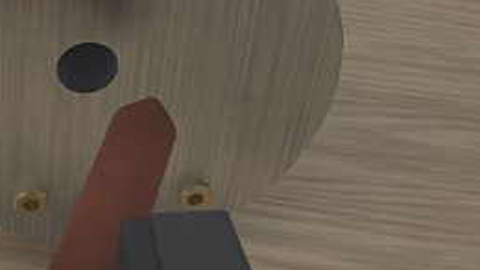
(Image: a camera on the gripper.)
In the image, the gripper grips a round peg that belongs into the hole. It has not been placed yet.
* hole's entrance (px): [87, 68]
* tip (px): [152, 105]
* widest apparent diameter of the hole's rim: 62 px
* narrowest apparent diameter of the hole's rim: 50 px
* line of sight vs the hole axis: 36°
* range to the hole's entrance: 10.8 cm
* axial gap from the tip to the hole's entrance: 8.8 mm
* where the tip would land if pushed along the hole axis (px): [140, 62]

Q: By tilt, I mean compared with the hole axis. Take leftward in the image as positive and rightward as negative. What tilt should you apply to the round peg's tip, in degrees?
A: 21°
